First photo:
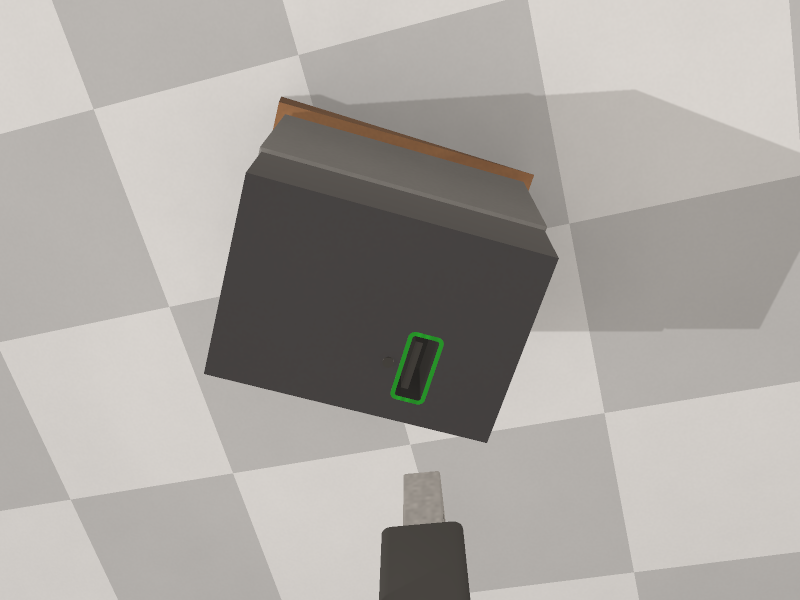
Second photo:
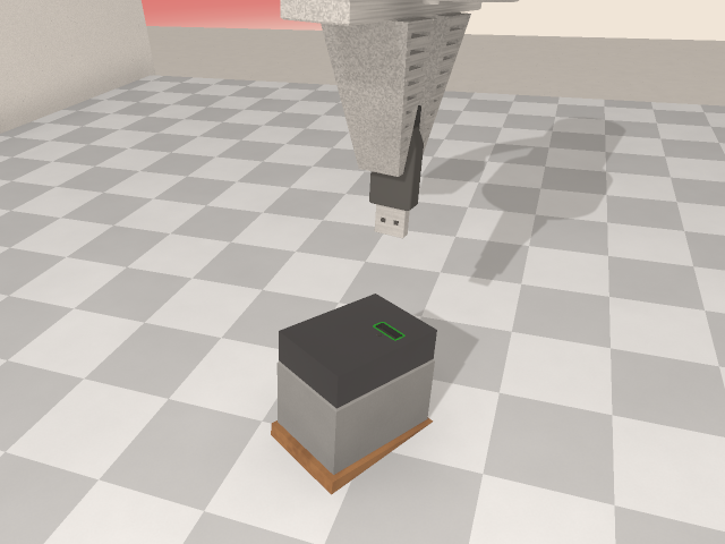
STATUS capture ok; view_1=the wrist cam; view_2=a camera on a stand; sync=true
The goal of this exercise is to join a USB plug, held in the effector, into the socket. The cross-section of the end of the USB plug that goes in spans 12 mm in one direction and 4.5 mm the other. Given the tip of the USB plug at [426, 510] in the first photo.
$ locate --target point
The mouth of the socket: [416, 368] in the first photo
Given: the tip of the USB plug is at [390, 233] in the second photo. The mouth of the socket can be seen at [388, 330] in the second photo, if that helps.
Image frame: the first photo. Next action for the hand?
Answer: Roll the USB plug 22° clockwise, as seen from its rear end. Shift the USB plug 0.7 mm left and 3.0 mm farther from the camera. Then slide it straight in.

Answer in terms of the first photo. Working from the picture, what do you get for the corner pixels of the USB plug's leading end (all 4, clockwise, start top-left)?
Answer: [403, 472], [439, 469], [448, 546], [413, 549]

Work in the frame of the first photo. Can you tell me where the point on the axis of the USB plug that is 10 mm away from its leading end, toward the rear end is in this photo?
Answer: [428, 567]

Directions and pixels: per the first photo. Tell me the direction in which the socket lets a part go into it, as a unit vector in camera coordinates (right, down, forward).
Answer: [0.00, -0.40, 0.92]

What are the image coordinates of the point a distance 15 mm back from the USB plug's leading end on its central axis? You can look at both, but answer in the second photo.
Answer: [393, 196]

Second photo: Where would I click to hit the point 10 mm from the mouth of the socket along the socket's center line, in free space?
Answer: [390, 309]

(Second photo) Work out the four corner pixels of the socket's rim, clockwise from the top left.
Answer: [374, 326], [382, 322], [403, 335], [394, 339]

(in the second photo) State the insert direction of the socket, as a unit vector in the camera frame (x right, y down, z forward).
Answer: [-0.05, 0.90, 0.44]

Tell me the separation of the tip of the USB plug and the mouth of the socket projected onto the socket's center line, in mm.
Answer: 42.3

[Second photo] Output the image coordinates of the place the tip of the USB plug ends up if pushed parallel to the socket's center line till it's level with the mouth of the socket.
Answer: [383, 327]

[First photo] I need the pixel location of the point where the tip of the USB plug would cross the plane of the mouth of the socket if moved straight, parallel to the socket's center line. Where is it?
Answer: [420, 353]
